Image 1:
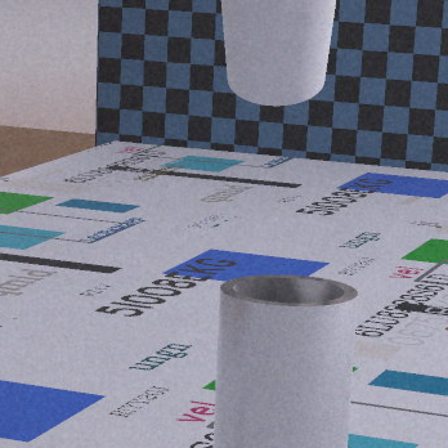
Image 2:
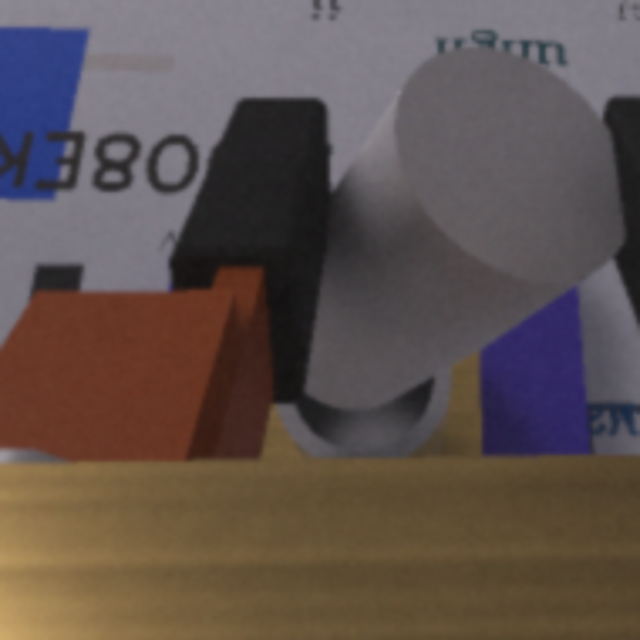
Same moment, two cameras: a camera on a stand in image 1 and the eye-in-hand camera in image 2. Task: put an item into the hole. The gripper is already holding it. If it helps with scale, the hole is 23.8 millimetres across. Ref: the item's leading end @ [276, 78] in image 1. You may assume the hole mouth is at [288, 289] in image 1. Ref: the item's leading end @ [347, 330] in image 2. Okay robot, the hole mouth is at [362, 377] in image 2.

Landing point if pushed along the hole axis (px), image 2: [364, 408]
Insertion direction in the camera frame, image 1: [-0.02, 0.94, 0.33]
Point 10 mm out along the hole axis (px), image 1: [291, 243]
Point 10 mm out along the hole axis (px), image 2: [359, 361]
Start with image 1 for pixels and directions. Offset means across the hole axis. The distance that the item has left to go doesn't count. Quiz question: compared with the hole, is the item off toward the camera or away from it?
Away from it
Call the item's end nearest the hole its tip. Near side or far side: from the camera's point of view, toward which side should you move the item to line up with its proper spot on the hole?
Near side
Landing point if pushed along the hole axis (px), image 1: [265, 287]
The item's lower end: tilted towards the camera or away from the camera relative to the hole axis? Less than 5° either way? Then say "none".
Away
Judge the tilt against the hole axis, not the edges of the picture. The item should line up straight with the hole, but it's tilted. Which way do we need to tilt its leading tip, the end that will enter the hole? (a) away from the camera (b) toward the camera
b
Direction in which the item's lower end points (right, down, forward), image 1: [0.04, 0.71, 0.70]
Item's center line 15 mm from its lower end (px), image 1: [278, 14]
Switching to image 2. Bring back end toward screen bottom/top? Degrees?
Toward screen bottom, 7°
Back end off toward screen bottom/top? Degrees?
Toward screen top, 7°
